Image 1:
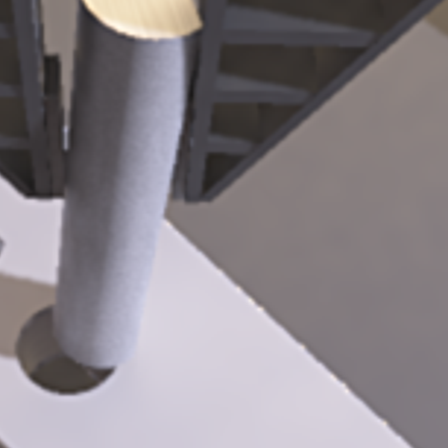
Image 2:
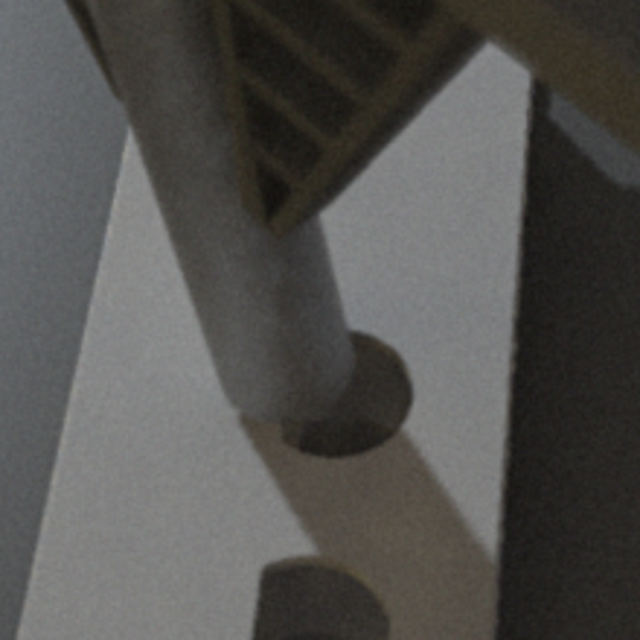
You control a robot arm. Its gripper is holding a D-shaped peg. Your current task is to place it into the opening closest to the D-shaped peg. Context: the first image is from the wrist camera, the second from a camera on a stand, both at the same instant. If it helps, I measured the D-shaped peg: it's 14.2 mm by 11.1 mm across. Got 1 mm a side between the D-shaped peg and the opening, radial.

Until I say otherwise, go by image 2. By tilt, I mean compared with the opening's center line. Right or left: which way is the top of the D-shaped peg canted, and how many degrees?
Left, 7 degrees

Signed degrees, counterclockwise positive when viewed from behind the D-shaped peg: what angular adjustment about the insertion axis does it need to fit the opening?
+29

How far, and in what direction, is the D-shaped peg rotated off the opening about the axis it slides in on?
29 degrees clockwise

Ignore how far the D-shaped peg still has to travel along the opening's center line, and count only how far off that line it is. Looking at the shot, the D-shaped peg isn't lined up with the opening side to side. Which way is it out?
Left

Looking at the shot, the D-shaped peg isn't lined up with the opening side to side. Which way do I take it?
Right

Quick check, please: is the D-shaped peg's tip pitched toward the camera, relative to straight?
Yes

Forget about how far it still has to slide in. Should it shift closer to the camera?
Yes
